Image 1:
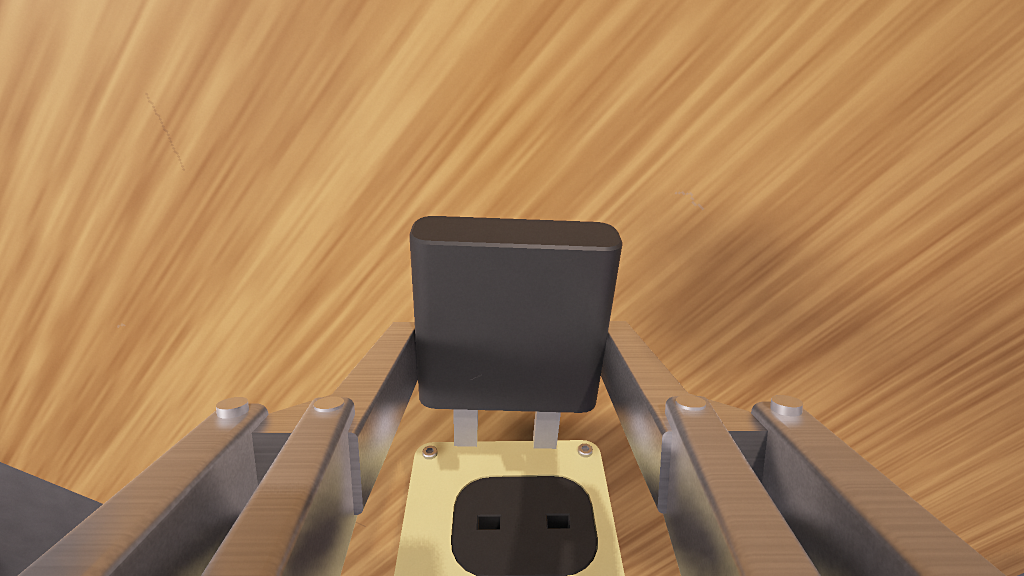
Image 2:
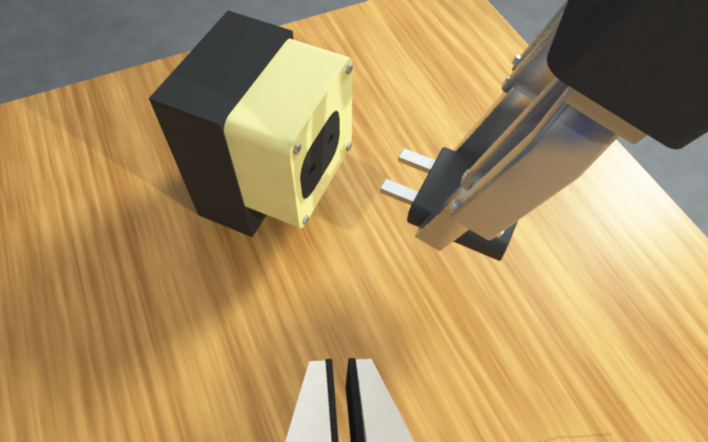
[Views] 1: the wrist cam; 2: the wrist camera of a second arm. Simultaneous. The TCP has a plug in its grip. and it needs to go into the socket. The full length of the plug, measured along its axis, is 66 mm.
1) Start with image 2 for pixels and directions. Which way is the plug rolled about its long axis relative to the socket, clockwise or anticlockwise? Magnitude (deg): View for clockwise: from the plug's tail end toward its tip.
Clockwise, 1 degree
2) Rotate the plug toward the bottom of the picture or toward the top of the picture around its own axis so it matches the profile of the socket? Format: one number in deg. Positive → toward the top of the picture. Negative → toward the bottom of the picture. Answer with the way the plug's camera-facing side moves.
-1
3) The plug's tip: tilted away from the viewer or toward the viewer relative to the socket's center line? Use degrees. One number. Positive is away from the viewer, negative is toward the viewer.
1
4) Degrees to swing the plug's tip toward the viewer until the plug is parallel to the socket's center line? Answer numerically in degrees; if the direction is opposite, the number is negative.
1
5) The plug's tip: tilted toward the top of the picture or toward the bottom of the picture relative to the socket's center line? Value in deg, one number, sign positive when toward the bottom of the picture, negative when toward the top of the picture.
-2
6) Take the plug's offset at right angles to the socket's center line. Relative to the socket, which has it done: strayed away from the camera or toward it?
away
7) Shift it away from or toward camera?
Toward
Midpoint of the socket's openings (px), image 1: x=523, y=521
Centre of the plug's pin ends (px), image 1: x=505, y=443
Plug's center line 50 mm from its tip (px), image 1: x=513, y=292
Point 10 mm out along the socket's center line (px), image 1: x=524, y=501
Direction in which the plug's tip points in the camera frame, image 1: [-0.04, 0.85, 0.52]
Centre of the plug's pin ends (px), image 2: x=391, y=169
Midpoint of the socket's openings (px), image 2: x=321, y=155
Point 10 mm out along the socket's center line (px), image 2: x=338, y=161
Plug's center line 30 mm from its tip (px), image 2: x=447, y=192
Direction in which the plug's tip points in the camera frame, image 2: [-0.89, -0.39, 0.23]
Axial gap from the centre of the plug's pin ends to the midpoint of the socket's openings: 36 mm
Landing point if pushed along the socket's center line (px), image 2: x=325, y=146
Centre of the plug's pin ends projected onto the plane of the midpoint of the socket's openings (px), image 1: x=506, y=524
